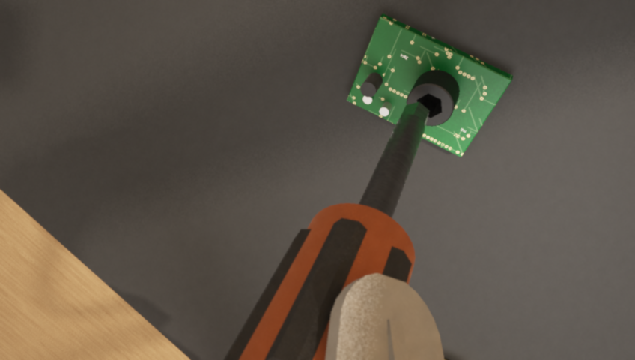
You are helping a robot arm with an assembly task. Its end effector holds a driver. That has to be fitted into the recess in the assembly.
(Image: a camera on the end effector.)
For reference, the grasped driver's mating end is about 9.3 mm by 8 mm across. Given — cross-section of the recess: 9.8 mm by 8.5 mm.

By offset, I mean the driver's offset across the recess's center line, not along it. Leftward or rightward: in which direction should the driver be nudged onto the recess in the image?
Rightward

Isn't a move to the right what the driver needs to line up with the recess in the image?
Yes

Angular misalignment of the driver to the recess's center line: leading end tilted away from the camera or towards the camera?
away

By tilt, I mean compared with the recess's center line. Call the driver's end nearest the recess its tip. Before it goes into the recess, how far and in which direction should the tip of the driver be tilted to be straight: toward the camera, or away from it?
2° toward the camera

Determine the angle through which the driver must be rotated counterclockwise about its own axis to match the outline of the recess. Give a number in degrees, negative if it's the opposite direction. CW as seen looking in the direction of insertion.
+17

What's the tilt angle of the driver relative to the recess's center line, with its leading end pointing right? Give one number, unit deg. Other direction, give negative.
-2

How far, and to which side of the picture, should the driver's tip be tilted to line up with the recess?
2° to the right

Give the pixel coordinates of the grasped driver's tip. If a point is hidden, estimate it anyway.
(416, 113)

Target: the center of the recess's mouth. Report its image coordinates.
(429, 105)

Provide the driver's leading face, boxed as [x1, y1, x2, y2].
[405, 103, 427, 122]

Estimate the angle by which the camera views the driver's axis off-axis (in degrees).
29°

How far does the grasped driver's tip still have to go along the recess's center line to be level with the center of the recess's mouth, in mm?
8.0 mm
